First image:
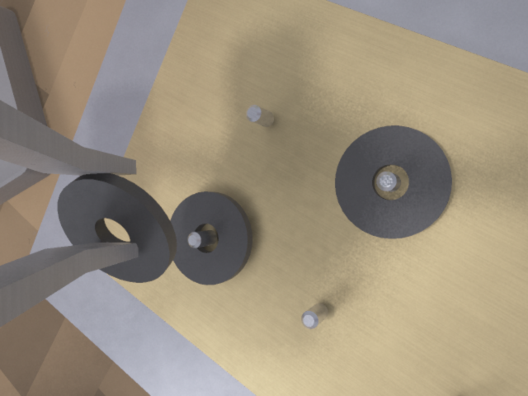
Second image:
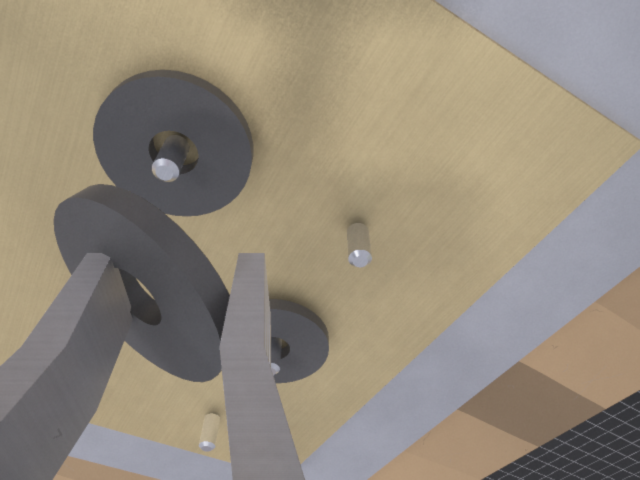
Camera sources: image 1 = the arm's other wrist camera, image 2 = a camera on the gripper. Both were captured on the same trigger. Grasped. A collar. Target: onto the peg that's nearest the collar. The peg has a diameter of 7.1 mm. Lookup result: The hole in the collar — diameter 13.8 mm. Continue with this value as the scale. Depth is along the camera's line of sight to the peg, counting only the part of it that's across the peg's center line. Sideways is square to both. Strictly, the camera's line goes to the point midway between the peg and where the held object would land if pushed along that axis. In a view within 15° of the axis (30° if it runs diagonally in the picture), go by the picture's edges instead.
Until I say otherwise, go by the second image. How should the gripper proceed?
Swing the collar's rear end 27 degrees right and 18 degrees closer to the camera, pivoting on its leading end. Move the collar 7.4 mm left and 4.6 mm farther from the camera. Then push it straight on.
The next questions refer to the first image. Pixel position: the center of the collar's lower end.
(121, 225)
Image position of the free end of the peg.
(192, 240)
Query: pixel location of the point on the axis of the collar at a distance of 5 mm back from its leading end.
(112, 234)
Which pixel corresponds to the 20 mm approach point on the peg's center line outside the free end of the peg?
(163, 244)
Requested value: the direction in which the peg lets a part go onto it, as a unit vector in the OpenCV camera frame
[0.41, 0.00, 0.91]
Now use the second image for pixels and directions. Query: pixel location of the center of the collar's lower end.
(155, 281)
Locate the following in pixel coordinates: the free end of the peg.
(164, 172)
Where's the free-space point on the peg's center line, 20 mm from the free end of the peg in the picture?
(143, 217)
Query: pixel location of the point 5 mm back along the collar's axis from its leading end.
(135, 296)
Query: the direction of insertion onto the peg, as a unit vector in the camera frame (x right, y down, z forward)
[0.00, -0.62, 0.78]
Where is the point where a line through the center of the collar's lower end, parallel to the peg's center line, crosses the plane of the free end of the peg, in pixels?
(197, 171)
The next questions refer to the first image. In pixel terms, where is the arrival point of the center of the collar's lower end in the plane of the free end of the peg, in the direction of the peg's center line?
(191, 220)
